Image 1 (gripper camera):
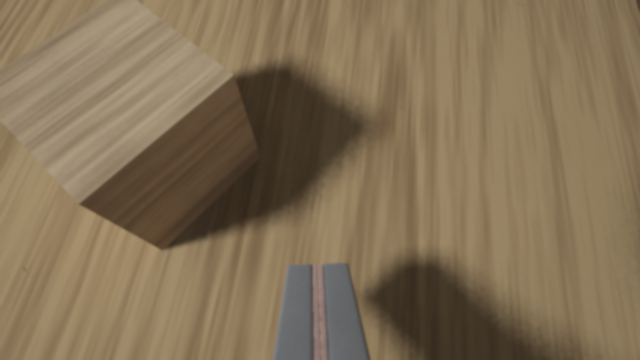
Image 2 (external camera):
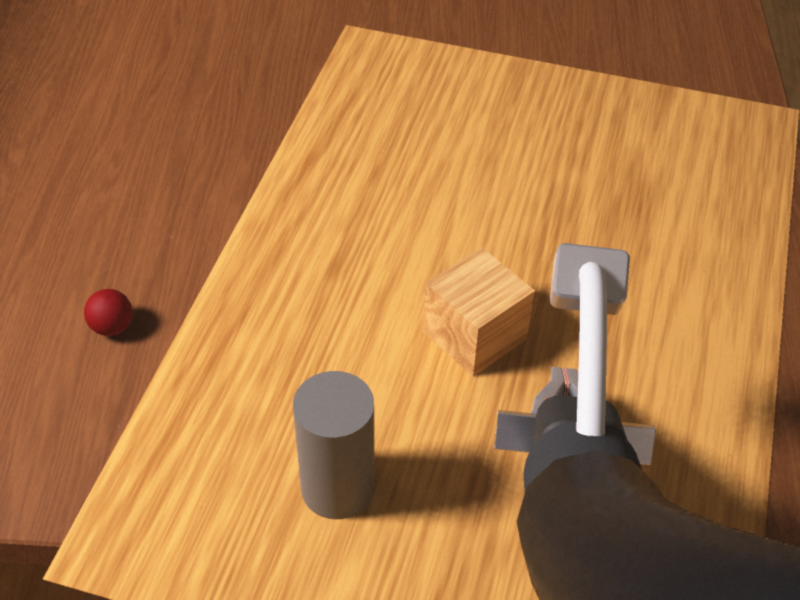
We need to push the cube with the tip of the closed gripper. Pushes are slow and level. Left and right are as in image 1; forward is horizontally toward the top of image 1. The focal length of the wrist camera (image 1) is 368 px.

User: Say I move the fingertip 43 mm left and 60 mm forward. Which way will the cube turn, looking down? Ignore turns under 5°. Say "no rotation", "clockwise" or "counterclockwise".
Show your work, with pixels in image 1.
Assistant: The push goes from (318, 288) to (192, 107).
In image 1, it goes mostly up.
The center of mass is at (143, 129). Projected to the push's height, it's at (138, 123).
The push's line passes right of the center of mass.
Pushing up, right of the center of mass, turns it counterclockwise.
Answer: counterclockwise

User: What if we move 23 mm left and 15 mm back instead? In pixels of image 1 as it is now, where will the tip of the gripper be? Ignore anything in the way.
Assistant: (229, 346)

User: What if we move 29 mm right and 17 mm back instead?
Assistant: (430, 357)
